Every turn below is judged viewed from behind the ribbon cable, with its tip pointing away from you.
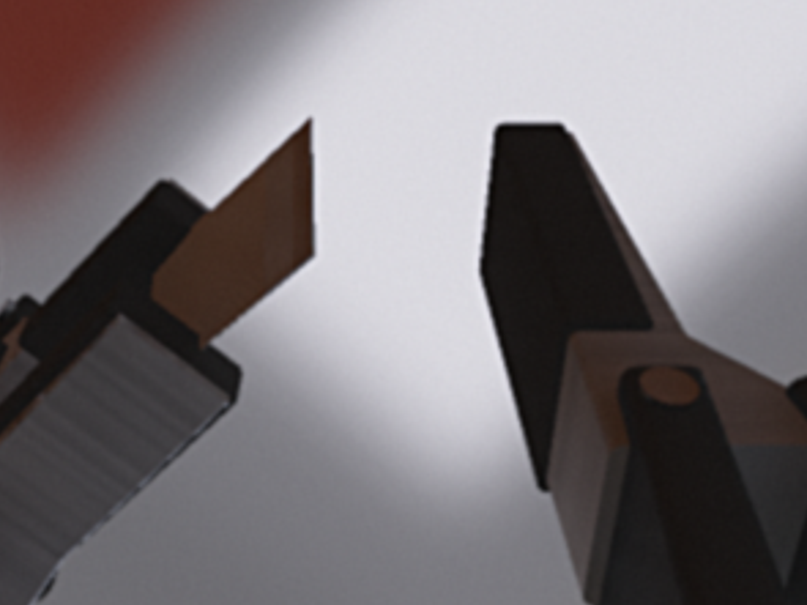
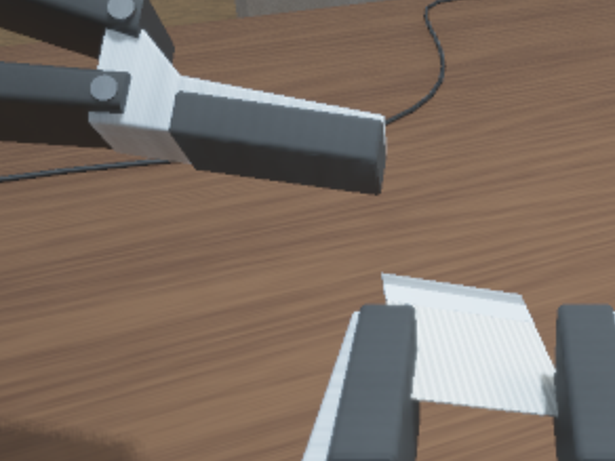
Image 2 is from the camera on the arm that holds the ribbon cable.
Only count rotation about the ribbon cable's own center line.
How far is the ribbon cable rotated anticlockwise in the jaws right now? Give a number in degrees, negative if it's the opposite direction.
-15.2

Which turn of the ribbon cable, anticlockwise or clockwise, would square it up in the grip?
Anticlockwise
